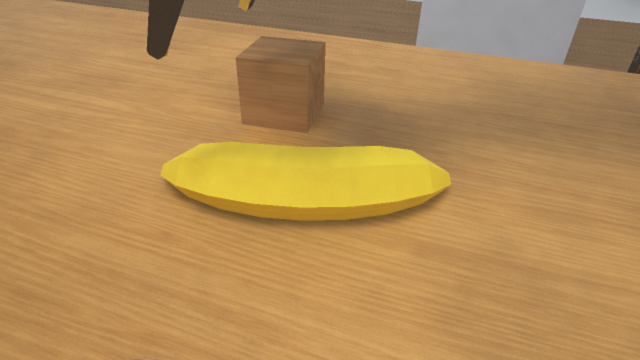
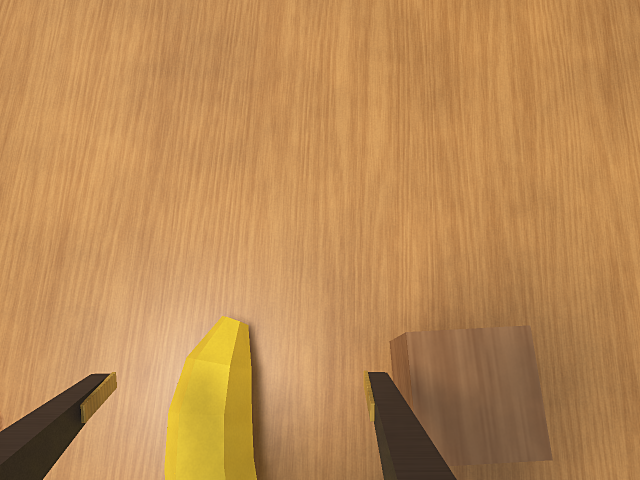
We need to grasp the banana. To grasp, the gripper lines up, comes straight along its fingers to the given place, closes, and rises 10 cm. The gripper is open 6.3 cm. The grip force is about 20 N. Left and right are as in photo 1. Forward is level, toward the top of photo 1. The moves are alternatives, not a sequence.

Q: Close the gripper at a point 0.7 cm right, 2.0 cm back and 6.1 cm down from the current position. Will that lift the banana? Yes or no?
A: Yes

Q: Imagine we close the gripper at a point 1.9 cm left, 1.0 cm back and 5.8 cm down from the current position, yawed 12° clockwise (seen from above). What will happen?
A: It slips out of the fingers as they lift.

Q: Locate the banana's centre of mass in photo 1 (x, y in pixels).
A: [304, 179]
